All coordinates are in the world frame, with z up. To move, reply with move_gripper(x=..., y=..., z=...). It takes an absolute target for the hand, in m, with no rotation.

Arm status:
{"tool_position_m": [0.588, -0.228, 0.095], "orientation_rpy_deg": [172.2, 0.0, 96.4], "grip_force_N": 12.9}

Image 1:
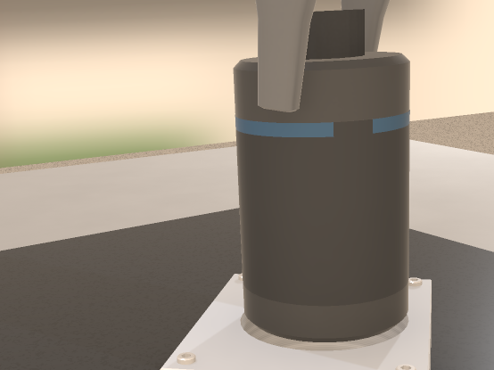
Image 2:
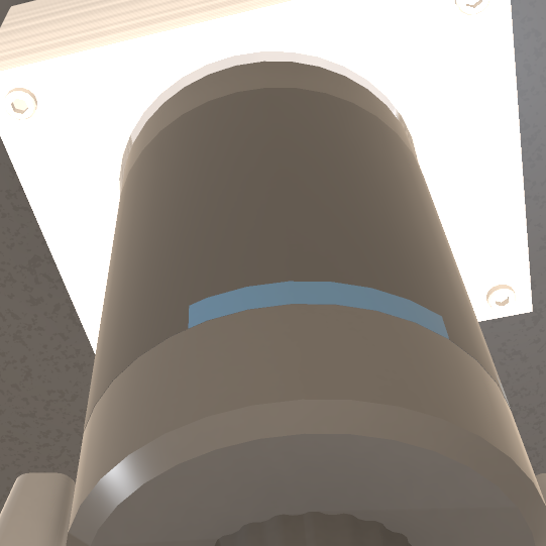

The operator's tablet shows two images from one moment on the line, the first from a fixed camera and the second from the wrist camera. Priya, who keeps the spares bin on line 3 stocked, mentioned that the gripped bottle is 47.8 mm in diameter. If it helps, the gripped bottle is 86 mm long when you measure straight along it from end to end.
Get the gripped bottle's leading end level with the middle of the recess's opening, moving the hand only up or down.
move_gripper(x=0.588, y=-0.228, z=0.094)
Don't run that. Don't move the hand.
move_gripper(x=0.588, y=-0.228, z=0.095)
